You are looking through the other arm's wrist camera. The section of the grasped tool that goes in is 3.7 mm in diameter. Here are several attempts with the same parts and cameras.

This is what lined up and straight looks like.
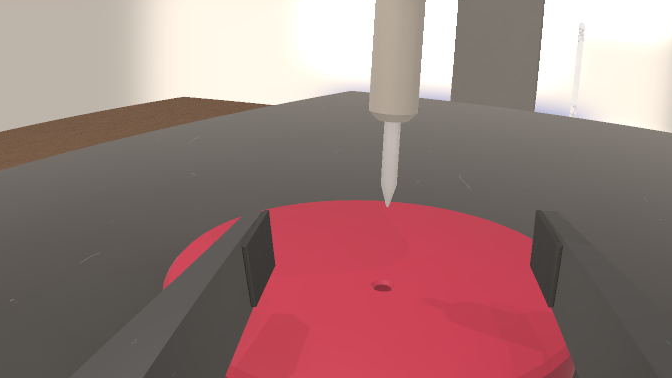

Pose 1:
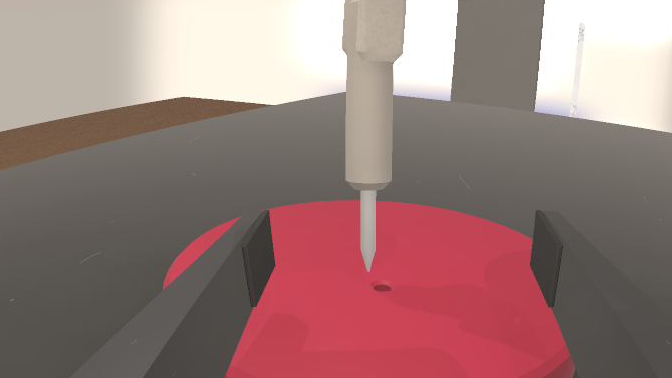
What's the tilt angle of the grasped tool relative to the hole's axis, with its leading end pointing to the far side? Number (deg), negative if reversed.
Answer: -8.1
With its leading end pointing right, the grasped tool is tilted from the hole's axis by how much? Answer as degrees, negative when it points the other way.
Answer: 2.5

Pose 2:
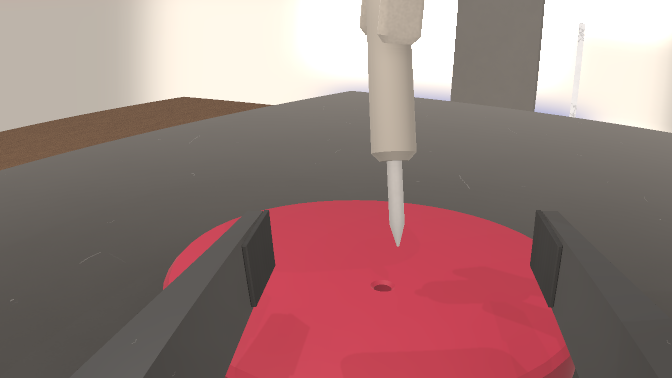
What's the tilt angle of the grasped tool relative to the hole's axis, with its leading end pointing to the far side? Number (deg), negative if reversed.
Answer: -17.4
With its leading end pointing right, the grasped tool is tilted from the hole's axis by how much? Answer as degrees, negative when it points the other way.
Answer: 6.2
